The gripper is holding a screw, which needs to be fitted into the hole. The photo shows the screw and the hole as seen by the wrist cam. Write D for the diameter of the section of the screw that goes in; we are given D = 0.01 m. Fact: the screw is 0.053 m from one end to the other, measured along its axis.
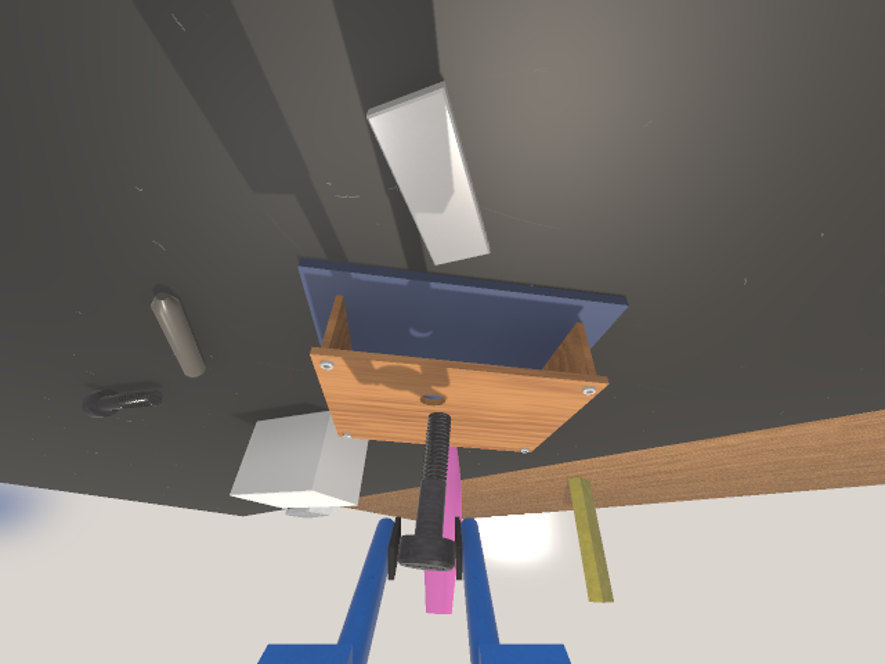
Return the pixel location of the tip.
x=439, y=417
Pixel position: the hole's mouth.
x=432, y=400
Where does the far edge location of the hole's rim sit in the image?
x=432, y=405
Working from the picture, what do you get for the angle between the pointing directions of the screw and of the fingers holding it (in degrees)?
50 degrees
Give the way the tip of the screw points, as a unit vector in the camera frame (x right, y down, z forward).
[0.08, -0.76, 0.64]
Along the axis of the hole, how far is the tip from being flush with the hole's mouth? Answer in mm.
7.6 mm
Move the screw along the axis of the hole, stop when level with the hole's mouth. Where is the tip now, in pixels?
x=440, y=400
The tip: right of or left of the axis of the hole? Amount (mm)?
Right, 3.5 mm
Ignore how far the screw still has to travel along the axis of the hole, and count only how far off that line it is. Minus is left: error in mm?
3.5 mm
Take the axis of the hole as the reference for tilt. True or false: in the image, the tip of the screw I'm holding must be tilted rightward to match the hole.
False
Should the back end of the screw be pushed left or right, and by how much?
Right, 3°
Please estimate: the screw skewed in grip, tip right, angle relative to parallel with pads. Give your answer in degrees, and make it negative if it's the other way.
5
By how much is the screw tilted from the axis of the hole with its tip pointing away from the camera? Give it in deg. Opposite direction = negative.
4
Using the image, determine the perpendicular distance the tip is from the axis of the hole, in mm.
3.5 mm
